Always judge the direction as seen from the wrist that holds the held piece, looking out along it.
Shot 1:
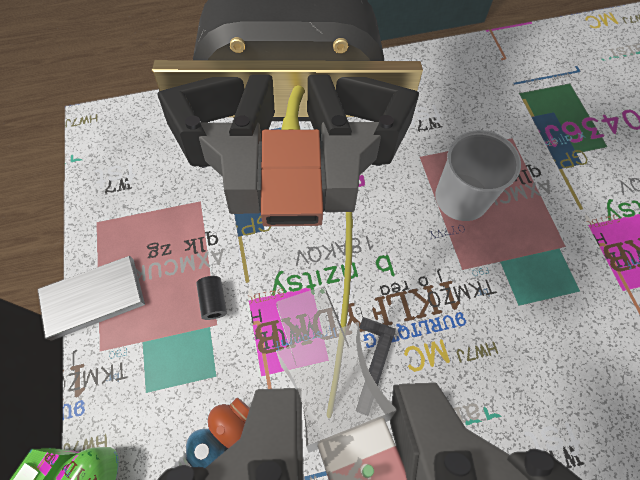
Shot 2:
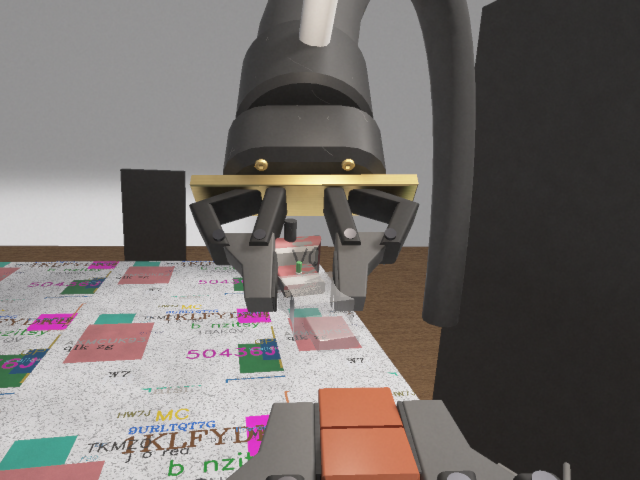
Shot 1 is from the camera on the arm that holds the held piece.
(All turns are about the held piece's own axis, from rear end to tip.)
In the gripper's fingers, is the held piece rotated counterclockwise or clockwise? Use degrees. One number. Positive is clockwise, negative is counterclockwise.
-3
